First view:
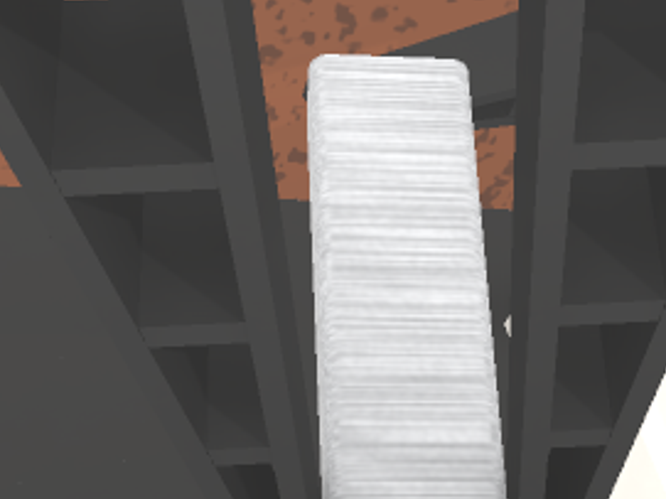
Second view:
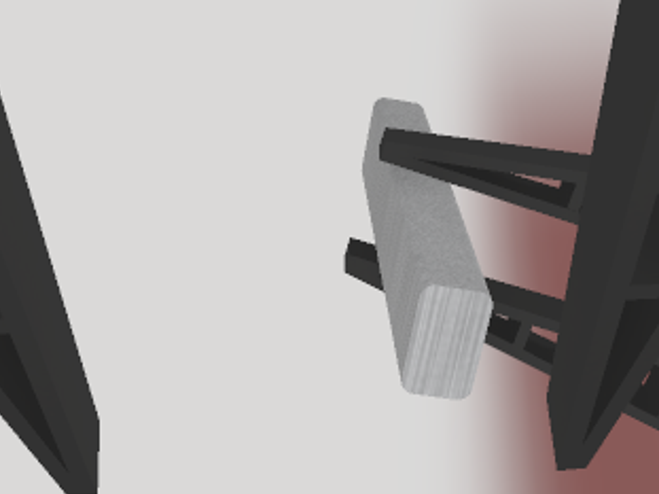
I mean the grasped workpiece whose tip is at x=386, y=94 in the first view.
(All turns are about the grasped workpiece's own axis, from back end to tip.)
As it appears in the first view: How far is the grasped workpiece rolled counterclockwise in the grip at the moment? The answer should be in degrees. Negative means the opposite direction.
-7.1
